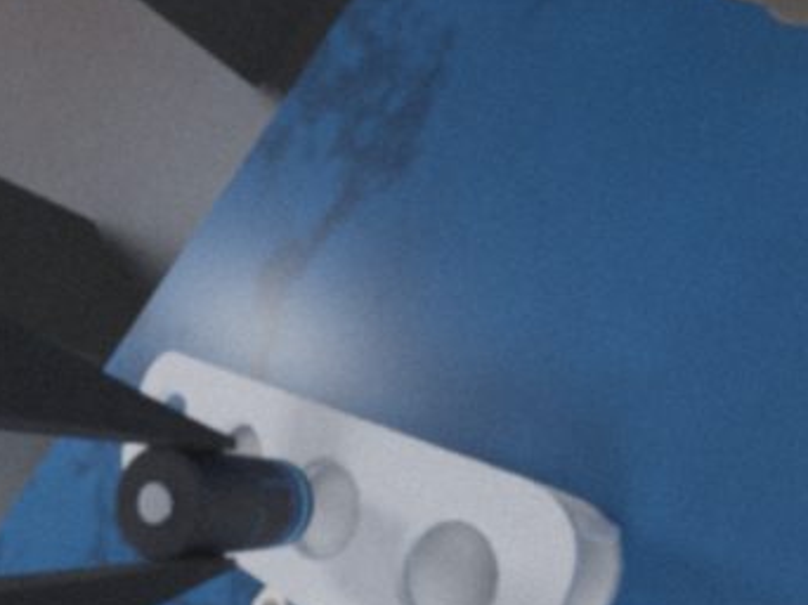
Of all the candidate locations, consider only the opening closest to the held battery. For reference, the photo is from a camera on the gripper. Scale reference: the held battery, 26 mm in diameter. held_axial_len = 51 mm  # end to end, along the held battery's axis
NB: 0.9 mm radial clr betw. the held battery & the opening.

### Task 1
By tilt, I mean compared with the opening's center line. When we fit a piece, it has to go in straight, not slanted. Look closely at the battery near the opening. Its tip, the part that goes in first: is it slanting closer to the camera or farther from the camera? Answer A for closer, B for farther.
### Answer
B
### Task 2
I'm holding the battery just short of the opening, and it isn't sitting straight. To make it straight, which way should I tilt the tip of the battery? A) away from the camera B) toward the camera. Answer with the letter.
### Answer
B
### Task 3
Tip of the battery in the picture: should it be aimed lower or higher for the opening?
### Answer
lower
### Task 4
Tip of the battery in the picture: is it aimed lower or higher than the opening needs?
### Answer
higher
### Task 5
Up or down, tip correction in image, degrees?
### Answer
Down 5°
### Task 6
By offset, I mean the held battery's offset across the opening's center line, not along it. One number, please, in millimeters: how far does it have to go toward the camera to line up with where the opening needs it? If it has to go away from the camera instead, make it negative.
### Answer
+6 mm
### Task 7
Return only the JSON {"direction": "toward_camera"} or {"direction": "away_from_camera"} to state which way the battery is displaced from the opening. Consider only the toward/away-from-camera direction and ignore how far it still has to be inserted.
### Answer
{"direction": "away_from_camera"}
